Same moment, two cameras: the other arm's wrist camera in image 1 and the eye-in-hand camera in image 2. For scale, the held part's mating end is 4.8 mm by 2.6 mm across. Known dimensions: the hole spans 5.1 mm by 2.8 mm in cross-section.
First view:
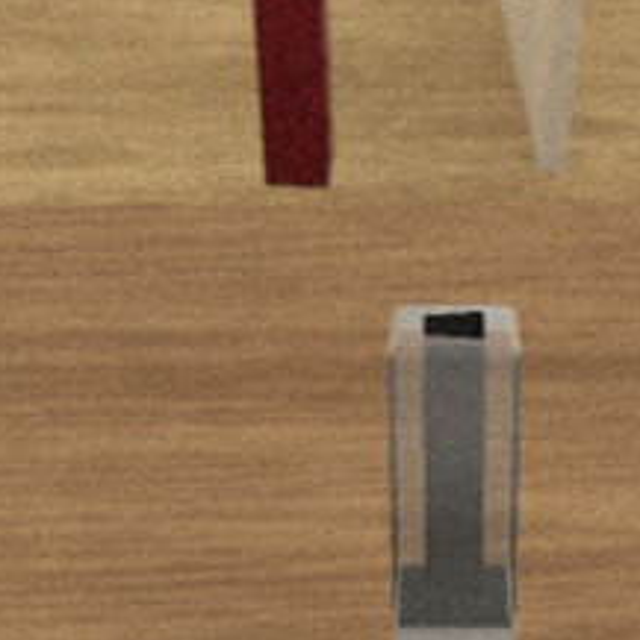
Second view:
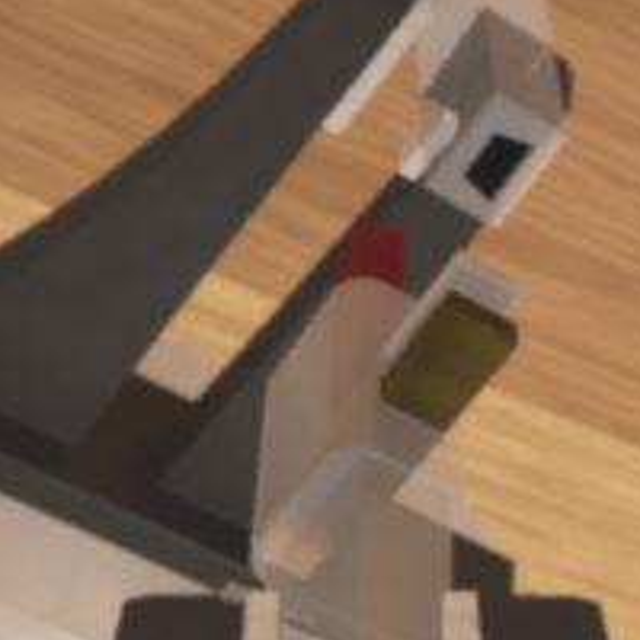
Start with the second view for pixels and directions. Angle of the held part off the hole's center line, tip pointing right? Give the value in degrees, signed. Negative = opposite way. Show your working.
Tip at [367, 247]
30 mm back along its center line: [354, 575]
If it were straight, that would be at [368, 562]
The difference has a component of 14.9 px left
At about 19.5 px/mm, that's 14.9 / 19.5 = 0.8 mm
Its tail end leans asin(0.8 / 30) = 2° that way, so its tip points right
Answer: 2

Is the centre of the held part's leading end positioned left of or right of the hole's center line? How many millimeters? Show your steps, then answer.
Tip at [367, 247], hole at [495, 164]
Gap along the axis ≈ 7.4 mm
Pushed straight in, it lands at [367, 188]
Its miss has a component of 129.7 px left
Scale that way ≈ 15.18 px/mm
Offset = 129.7 / 15.18 = 8.5 mm
Answer: left, 8.5 mm

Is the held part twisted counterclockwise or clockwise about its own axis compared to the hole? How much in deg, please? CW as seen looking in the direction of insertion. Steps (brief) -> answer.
Across its tip, its midline runs from [349, 238] to [384, 257]
Matched to the hole, that would run from [350, 238] to [384, 257]
So it's rolled about 1° counterclockwise
Answer: counterclockwise, 1°

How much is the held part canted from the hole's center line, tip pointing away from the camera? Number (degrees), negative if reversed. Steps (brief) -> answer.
If it were straight, the held part would be seen about 31° from end-on
It's seen about 33° from end-on
Its tail end leans 33 - 31 = 2° away from the camera, so its tip points toward the camera
Answer: -2

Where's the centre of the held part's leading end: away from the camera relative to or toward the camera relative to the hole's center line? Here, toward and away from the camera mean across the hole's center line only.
away
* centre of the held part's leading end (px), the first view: [300, 176]
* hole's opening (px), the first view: [454, 324]
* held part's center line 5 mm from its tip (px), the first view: [292, 39]
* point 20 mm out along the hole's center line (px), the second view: [514, 338]
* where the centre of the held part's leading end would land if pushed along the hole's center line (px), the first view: [308, 361]

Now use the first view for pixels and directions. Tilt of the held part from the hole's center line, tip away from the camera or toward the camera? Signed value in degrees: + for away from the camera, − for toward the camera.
2

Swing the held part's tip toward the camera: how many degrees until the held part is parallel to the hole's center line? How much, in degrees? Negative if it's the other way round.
2
